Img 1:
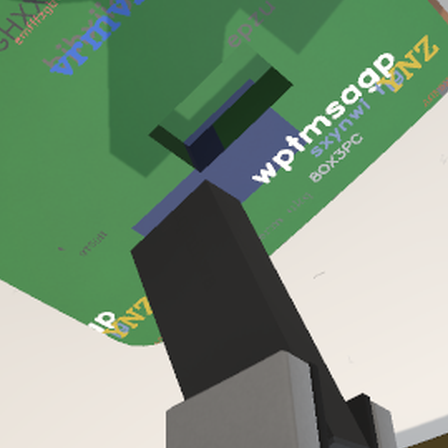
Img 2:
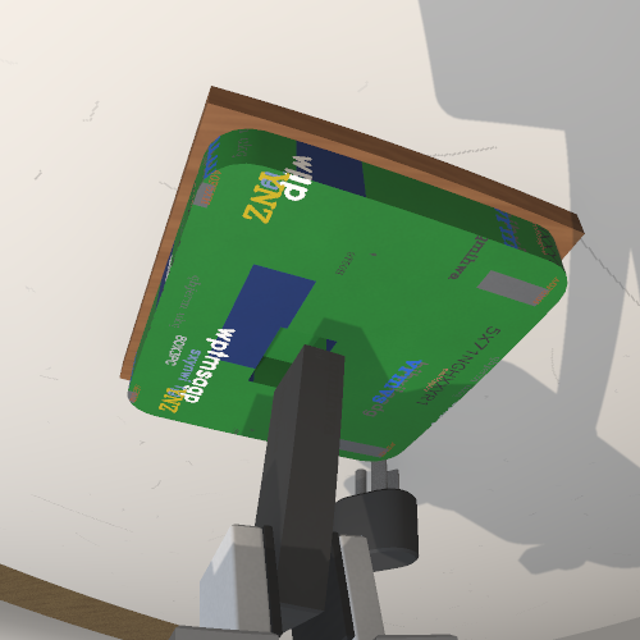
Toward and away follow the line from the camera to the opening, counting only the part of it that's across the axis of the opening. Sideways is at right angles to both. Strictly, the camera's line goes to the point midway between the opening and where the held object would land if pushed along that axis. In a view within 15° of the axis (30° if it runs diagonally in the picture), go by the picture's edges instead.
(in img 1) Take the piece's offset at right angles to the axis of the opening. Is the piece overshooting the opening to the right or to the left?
left
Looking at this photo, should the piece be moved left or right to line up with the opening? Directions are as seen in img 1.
It should be moved right.
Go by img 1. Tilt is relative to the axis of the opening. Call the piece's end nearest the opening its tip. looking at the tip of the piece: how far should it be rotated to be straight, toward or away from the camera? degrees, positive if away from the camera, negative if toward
+4°
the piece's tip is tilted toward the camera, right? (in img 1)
yes
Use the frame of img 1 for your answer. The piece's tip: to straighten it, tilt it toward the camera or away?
Away, by 4°.
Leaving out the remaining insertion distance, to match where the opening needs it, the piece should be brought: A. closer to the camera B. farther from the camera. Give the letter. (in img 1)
A
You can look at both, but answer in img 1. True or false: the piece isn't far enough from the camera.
False
